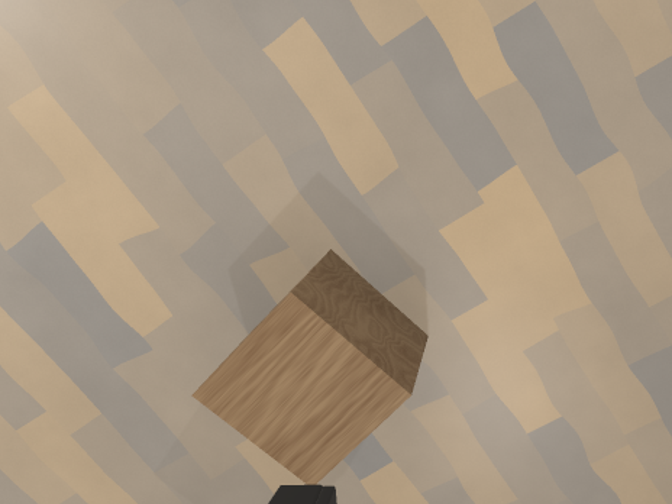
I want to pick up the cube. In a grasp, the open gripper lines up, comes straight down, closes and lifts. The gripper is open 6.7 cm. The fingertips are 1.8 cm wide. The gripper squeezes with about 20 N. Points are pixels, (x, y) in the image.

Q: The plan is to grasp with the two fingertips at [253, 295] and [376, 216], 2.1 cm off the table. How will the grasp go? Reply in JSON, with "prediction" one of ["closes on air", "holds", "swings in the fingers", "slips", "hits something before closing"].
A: {"prediction": "hits something before closing"}
